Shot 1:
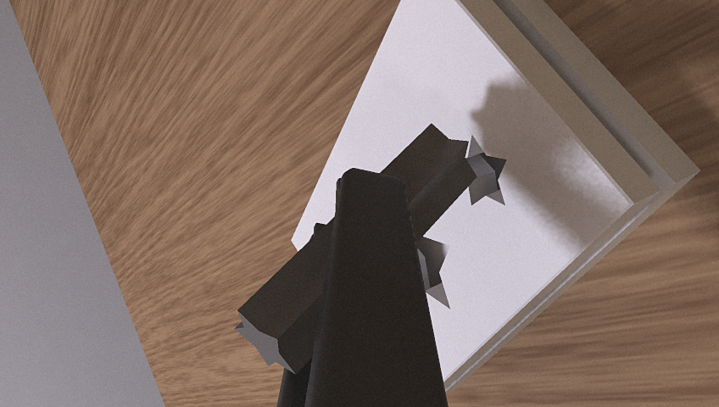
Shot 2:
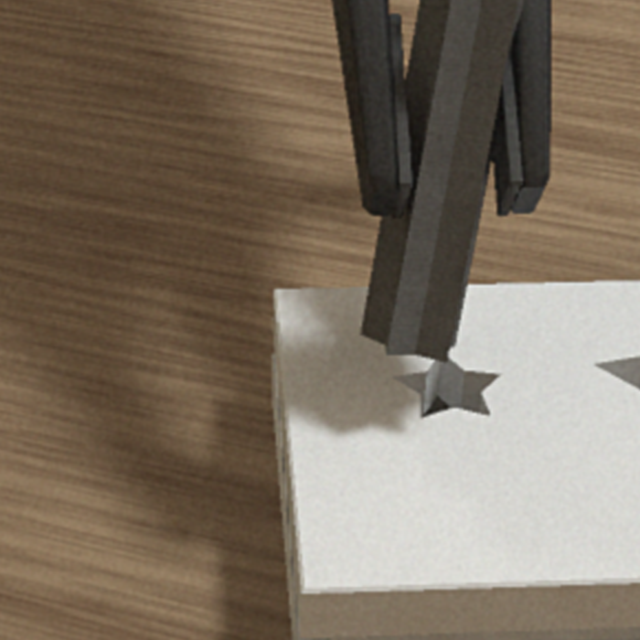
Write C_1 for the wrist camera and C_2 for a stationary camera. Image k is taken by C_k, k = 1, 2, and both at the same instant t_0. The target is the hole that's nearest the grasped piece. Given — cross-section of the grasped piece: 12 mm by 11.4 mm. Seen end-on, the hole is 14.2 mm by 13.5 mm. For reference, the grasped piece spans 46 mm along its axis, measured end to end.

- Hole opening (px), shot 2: [449, 386]
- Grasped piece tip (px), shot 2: [410, 345]
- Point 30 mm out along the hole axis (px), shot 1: [349, 224]
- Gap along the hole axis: 9.1 mm
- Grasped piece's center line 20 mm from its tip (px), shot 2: [440, 186]
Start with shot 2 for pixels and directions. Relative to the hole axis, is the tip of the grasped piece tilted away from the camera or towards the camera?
Towards
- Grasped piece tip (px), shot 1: [448, 153]
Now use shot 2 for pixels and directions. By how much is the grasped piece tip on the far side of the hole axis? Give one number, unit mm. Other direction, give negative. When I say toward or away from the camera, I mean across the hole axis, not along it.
-4.1
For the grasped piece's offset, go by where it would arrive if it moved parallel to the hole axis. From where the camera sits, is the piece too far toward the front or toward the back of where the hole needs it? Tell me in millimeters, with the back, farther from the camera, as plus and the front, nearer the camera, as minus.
-4.1 mm
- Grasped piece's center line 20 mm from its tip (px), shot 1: [376, 226]
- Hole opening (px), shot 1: [480, 174]
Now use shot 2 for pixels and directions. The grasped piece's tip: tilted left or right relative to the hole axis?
Left
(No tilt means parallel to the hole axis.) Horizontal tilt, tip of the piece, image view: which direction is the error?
Left
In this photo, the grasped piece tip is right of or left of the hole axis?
Left
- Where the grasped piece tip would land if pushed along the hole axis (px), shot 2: [405, 403]
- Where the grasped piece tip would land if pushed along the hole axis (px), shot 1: [485, 140]
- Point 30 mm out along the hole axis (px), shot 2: [468, 184]
